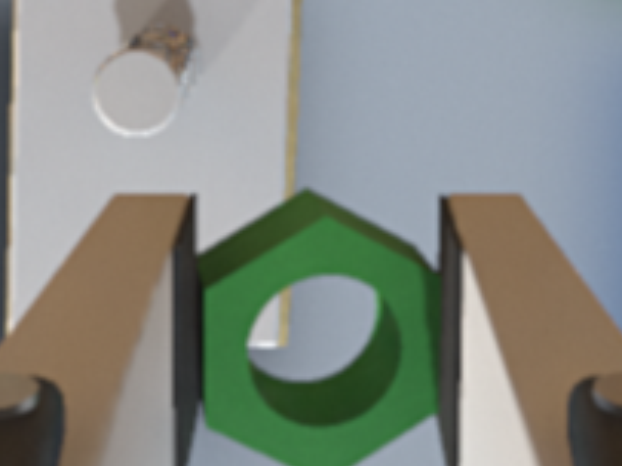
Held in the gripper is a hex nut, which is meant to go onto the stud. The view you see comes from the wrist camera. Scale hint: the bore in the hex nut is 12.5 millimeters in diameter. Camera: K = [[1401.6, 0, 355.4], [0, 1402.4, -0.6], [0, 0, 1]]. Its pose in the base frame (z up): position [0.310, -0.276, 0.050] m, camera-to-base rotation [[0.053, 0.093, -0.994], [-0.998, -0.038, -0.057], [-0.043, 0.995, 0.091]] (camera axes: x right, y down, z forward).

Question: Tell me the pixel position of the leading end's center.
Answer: (305, 310)
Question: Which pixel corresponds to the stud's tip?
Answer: (136, 92)
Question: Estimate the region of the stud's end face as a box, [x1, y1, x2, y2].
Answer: [93, 49, 179, 135]
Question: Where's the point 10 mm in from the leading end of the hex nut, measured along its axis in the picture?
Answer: (325, 351)
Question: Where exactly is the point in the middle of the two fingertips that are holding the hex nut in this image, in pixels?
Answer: (317, 304)
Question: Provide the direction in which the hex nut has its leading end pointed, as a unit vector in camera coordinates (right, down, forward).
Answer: [-0.19, -0.11, 0.98]
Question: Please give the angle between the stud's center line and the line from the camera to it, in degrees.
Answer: 12 degrees
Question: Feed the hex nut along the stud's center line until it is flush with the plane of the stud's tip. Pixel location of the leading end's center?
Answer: (314, 158)
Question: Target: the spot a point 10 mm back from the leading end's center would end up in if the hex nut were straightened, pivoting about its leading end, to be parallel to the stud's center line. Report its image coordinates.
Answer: (303, 350)
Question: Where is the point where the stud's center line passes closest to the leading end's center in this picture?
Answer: (32, 211)
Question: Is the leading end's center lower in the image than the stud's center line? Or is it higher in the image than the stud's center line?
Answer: Lower
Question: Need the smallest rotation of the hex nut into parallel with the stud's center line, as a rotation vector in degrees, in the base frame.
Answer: [0, 1, 10]
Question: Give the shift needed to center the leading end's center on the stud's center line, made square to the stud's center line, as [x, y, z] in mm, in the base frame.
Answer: [-0.8, 23.8, -7.9]
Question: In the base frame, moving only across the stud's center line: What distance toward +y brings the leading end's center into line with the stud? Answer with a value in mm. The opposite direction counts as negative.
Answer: +23.8
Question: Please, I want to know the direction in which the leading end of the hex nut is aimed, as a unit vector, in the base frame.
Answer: [-0.99, 0.14, -0.01]
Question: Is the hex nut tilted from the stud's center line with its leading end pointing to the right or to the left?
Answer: Left
